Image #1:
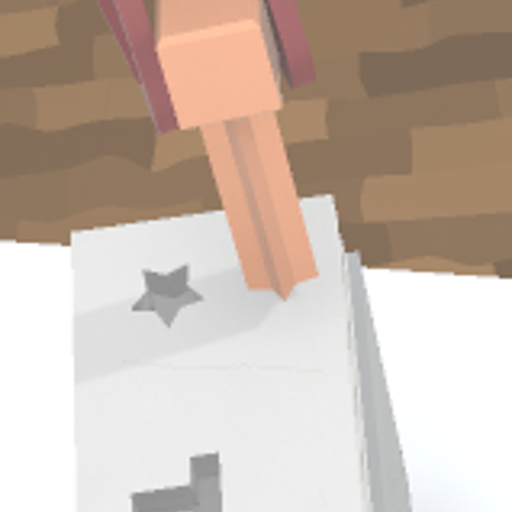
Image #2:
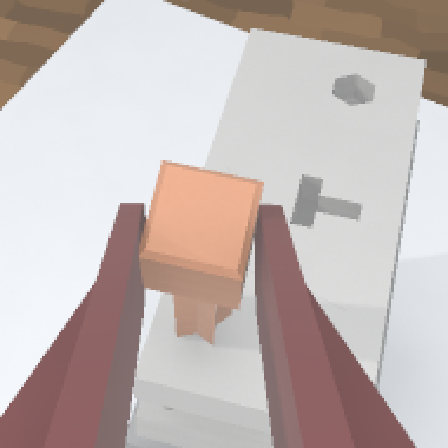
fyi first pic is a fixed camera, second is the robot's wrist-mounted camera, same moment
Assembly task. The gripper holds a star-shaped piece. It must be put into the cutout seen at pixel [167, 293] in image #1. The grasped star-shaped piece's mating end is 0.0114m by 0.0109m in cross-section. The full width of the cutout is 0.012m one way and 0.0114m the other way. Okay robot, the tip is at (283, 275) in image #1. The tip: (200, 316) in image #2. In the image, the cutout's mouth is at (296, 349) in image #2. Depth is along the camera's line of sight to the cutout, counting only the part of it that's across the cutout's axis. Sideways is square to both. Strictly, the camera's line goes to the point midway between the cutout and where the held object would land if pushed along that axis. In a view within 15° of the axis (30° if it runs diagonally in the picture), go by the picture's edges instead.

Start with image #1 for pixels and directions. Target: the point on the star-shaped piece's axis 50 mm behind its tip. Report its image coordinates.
(213, 29)
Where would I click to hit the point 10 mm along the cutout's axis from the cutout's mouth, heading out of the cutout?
(156, 262)
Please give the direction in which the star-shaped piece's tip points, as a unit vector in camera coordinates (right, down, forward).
[0.14, 0.81, 0.57]
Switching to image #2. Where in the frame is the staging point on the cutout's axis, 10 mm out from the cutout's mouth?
(301, 319)
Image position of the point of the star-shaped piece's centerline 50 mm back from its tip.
(201, 228)
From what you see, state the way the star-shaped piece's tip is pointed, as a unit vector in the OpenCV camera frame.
[0.03, 0.45, 0.89]
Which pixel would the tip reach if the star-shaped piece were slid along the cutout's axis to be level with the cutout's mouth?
(200, 321)
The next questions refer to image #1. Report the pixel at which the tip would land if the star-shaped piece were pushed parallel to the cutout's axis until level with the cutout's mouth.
(284, 280)
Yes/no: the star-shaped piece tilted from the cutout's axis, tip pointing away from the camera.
No
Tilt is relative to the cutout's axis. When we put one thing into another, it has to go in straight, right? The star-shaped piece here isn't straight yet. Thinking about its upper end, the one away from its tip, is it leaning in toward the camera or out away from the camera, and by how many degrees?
Out away from the camera, 18 degrees.
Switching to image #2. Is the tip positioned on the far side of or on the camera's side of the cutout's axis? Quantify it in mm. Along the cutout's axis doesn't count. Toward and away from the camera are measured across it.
Far side, 3.3 mm
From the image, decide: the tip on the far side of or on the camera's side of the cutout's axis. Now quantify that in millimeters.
Far side, 3.3 mm
